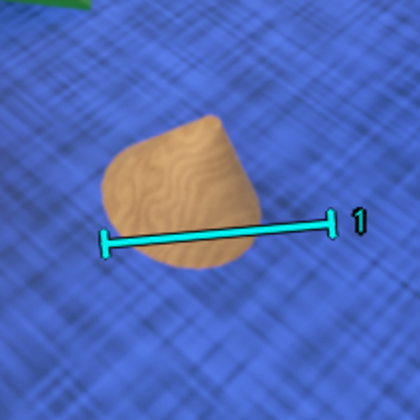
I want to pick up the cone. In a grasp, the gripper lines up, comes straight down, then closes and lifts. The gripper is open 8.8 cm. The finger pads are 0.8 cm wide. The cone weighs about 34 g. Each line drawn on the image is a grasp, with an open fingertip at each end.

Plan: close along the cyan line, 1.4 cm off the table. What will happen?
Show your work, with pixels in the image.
Open fingertips: (104, 244) and (331, 223)
Way in: clear.
The fingers overlap it by 0.3 cm from their tips.
They only catch its edge, so the first finger pushes it aside.
Answer: A finger catches its edge, and pushes it aside.
